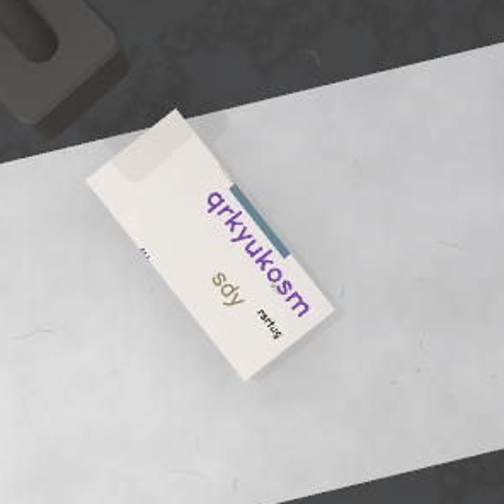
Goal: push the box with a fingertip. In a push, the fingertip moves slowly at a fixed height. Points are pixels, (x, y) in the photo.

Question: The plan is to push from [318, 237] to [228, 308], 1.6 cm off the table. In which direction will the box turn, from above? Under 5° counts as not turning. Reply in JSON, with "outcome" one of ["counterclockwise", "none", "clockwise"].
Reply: {"outcome": "clockwise"}

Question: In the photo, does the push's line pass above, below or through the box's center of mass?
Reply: Below it
